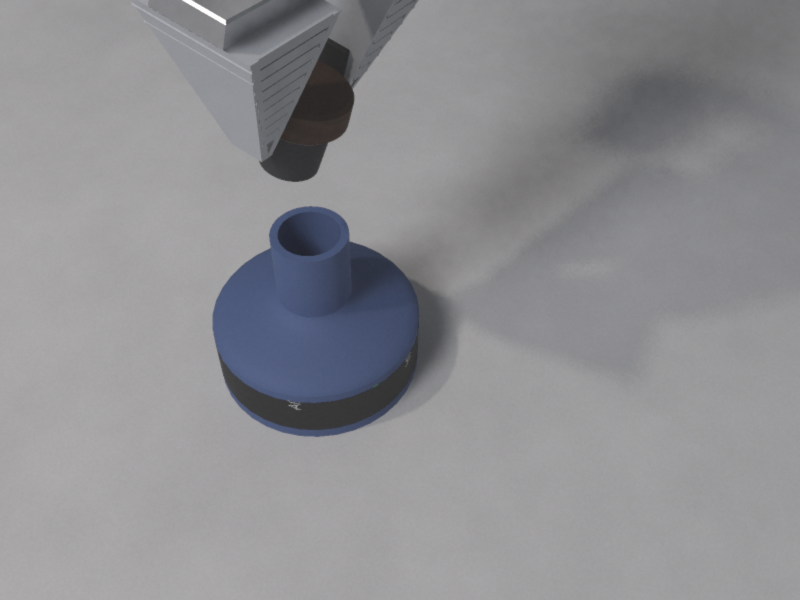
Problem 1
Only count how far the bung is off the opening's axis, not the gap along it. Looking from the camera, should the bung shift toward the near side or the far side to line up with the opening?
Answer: Far side
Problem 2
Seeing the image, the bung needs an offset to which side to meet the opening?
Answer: The right
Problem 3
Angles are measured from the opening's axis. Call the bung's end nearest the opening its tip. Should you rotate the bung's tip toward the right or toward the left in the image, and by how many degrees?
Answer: Toward the right, 13.6°
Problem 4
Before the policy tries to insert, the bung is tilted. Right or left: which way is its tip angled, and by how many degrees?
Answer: Left, 13.6 degrees
